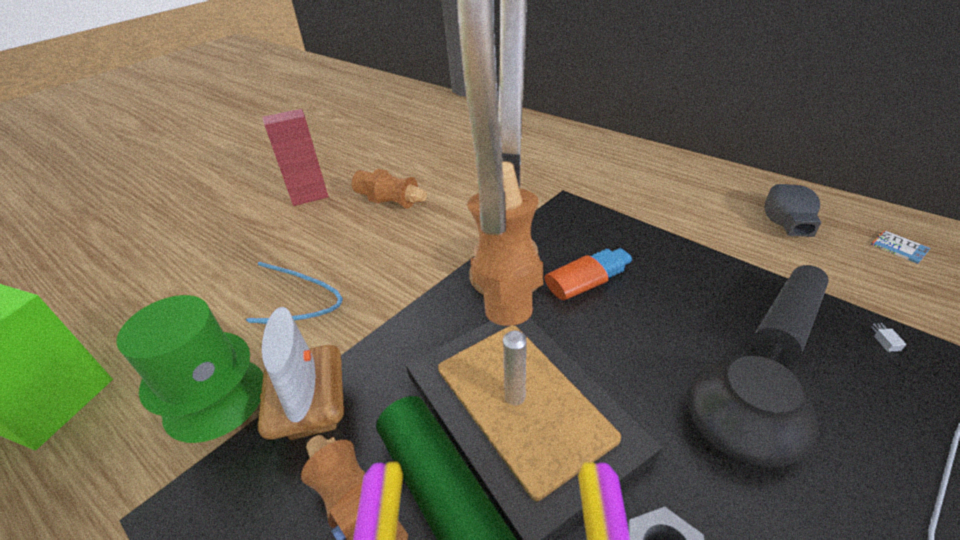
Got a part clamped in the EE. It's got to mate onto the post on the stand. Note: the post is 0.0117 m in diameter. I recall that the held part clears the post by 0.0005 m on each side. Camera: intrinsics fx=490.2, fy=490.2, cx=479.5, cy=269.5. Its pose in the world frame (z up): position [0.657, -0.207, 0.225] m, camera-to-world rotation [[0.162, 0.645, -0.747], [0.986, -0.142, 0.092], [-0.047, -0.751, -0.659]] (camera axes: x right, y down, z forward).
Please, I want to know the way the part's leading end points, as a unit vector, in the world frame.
[0.13, 0.01, -0.99]

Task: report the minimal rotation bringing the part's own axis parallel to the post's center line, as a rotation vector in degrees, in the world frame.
[-1, 8, 0]

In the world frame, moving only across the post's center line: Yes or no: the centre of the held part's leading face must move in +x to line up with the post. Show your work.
Move right ≈ 2.8 mm, along [0.21, 0.98, 0.00]
Move away from the camera ≈ -1.1 mm, along [-0.98, 0.21, 0.00]
x: 2.8 × 0.21 + -1.1 × -0.98 = 1.7 mm
=> yes

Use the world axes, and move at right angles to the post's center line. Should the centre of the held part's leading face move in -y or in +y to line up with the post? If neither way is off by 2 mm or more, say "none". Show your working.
Move right ≈ 2.8 mm, along [0.21, 0.98, 0.00]
Move away from the camera ≈ -1.1 mm, along [-0.98, 0.21, 0.00]
y: 2.8 × 0.98 + -1.1 × 0.21 = 2.5 mm
=> +y

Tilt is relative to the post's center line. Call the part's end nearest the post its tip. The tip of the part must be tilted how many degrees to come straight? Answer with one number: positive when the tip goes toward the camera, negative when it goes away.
-7°

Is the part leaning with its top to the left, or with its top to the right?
Top to the left

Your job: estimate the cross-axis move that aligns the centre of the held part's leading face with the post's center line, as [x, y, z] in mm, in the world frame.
[1.6, 2.5, 0.0]
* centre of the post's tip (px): (514, 336)
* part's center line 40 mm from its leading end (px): (504, 237)
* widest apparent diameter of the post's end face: 16 px
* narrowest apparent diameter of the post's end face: 12 px
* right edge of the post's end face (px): (522, 336)
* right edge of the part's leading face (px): (532, 310)
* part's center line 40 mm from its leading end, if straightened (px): (508, 244)
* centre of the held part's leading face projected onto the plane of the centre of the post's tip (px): (509, 335)
